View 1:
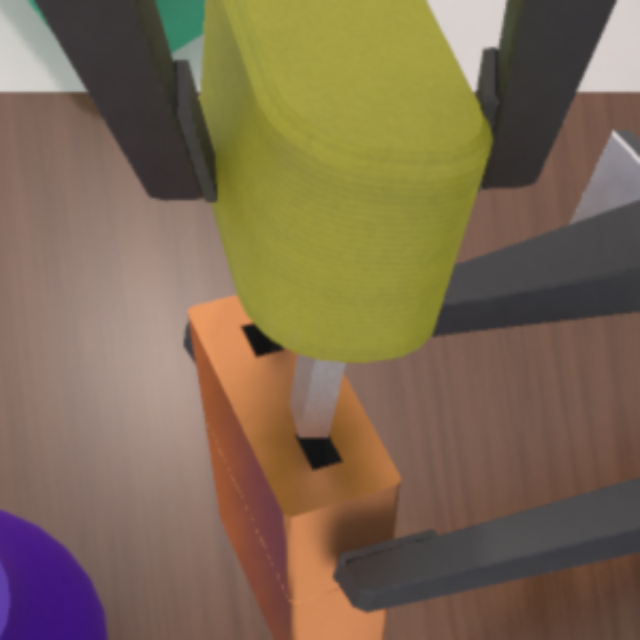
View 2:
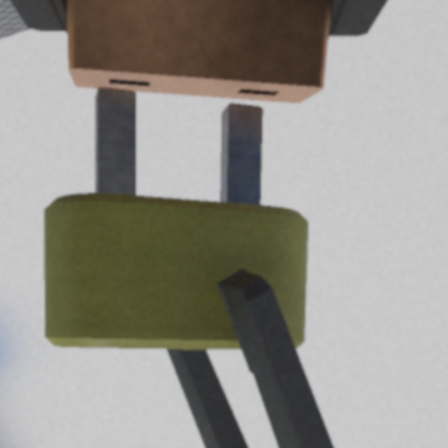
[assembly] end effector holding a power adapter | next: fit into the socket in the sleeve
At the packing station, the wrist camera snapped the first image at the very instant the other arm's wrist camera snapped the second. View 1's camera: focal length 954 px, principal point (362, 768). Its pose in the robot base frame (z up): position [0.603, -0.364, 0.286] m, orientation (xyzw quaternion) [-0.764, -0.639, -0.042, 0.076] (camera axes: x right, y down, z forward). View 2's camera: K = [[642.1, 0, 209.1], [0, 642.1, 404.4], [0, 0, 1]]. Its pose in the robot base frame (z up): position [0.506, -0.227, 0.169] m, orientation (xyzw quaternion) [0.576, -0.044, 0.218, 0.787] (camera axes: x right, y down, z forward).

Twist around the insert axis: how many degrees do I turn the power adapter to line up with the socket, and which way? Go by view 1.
9°, counterclockwise

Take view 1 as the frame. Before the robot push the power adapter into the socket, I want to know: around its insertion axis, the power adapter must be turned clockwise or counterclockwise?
Counterclockwise
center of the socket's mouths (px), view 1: (289, 391)
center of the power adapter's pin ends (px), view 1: (290, 365)
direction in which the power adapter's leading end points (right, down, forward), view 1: [-0.21, 0.46, 0.86]

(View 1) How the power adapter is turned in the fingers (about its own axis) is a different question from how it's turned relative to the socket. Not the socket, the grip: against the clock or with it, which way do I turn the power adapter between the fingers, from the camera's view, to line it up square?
with

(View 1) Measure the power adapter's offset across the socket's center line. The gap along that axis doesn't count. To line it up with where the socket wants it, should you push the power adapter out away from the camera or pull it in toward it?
Pull in

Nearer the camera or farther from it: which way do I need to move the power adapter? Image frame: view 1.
Nearer the camera.

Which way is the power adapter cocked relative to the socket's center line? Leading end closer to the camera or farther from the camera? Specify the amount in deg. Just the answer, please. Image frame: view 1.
3° closer

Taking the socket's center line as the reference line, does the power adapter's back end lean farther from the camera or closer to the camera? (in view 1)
farther
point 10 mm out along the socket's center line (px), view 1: (287, 332)

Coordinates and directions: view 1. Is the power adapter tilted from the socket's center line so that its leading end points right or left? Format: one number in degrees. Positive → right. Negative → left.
-10
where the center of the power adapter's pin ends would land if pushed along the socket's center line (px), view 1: (290, 377)
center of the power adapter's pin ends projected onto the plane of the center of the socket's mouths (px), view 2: (181, 85)
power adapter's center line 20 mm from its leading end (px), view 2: (179, 220)
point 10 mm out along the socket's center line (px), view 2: (192, 150)
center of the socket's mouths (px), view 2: (194, 87)
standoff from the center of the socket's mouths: 2.2 mm
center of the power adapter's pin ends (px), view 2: (180, 99)
